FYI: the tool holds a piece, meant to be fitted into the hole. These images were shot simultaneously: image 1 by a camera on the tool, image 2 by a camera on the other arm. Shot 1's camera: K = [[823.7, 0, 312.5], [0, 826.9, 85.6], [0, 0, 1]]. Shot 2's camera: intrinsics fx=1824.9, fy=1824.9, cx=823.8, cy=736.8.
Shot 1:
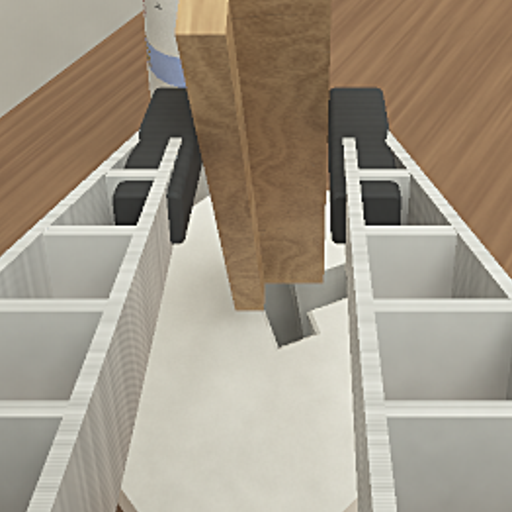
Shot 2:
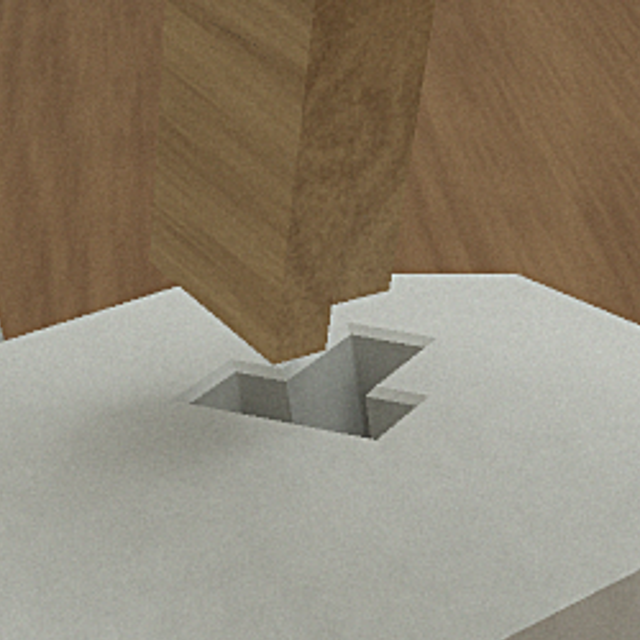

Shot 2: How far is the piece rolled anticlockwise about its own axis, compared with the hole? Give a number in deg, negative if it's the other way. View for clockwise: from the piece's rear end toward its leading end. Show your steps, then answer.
Across its leading end, its midline runs from (210, 312) to (368, 273)
Matched to the hole, that would run from (237, 329) to (342, 258)
So it's rolled about 20° clockwise
=> -20
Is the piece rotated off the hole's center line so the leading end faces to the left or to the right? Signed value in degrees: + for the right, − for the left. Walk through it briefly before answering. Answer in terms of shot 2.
Leading end at (292, 292)
30 mm back along its center line: (323, 26)
If it were straight, that would be at (247, 3)
The difference has a component of 72.2 px to the right
At about 10.5 px/mm, that's 72.2 / 10.5 = 6.9 mm
Its rear end leans asin(6.9 / 30) = 13° that way, so its leading end points to the left
=> -13
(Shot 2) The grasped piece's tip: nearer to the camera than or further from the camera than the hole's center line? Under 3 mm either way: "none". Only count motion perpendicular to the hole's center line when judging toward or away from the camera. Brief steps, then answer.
Shot 2: leading end at (292, 292), hole at (334, 372)
Shot 1: leading end at (280, 269), hole at (308, 291)
Let g be the gap along the axis, d the offset away from shot 2's camera, and s the offset to the right in shot 2
s ≈ -3.3 mm
In shot 2 it looks 8.9 mm out along the axis: 0.91 g + 0.42 d = 8.9
In shot 1 it looks -5.7 mm across the axis (right is positive): 0.69 d + 0.73 s = -5.7
Solving: g = 12.0 mm, d = -4.8 mm
=> Nearer
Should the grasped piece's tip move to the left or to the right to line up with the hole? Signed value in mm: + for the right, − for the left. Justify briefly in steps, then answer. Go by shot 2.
Leading end at (292, 292), hole at (334, 372)
Gap along the axis ≈ 12.0 mm
Pushed straight in, it lands at (307, 393)
Its miss has a component of 29.8 px to the left
Scale that way ≈ 9.08 px/mm
Offset = 29.8 / 9.08 = 3.3 mm
=> 3.3
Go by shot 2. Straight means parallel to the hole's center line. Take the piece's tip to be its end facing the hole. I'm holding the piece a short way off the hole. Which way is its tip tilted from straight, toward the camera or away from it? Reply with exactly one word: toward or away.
away
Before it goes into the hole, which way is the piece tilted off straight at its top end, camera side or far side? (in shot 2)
Camera side
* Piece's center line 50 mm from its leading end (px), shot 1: (272, 167)
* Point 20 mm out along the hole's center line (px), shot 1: (299, 239)
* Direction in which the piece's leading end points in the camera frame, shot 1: [0.00, 0.57, 0.82]
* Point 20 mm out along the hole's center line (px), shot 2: (310, 202)
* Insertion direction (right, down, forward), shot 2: [-0.03, 0.81, 0.59]
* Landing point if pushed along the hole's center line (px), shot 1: (286, 299)
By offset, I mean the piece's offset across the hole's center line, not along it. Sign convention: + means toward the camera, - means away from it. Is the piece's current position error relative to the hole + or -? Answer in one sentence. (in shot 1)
The error is +.
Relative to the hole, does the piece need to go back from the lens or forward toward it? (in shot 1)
Back from the lens, 1.2 mm.
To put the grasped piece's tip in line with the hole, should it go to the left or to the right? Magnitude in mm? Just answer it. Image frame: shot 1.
Right, 5.8 mm
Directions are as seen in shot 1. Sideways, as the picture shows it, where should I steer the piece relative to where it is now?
Further right
